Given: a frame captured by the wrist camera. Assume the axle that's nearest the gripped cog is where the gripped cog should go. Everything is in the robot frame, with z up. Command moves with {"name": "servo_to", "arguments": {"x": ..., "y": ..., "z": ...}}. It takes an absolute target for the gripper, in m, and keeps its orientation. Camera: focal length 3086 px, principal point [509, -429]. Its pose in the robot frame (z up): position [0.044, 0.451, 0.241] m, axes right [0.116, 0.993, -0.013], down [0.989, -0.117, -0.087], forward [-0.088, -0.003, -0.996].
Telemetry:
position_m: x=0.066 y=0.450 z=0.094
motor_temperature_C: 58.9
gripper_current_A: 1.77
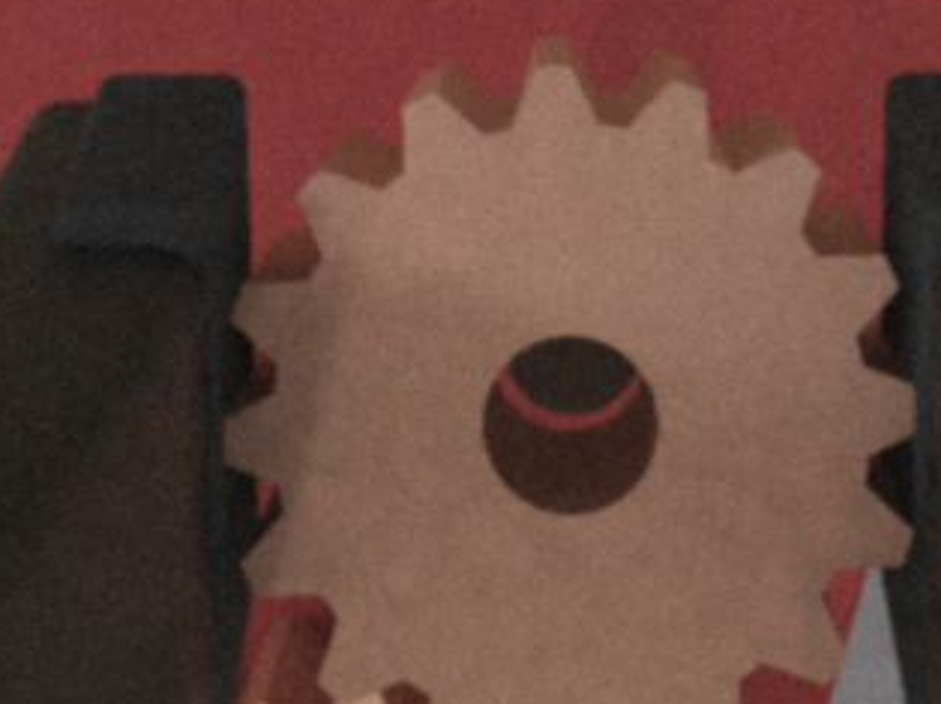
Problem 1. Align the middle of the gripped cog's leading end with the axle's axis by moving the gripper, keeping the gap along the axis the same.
{"name": "servo_to", "arguments": {"x": 0.066, "y": 0.450, "z": 0.094}}
